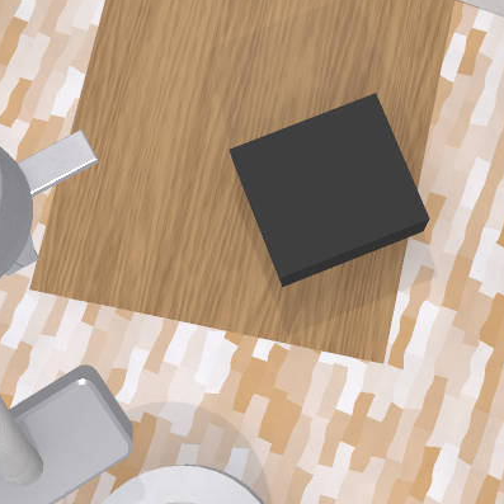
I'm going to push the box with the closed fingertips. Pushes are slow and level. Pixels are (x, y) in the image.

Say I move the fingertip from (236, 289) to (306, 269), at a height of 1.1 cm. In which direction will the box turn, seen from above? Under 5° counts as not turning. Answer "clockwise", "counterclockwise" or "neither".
counterclockwise
